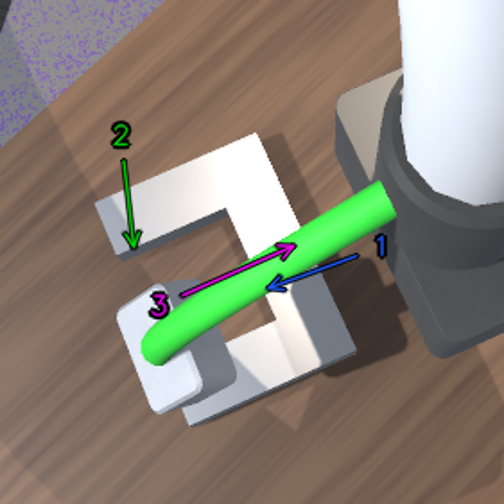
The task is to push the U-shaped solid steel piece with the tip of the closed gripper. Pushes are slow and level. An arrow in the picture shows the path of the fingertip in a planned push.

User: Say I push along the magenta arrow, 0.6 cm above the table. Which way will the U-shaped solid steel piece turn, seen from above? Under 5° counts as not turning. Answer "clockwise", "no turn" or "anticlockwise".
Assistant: no turn
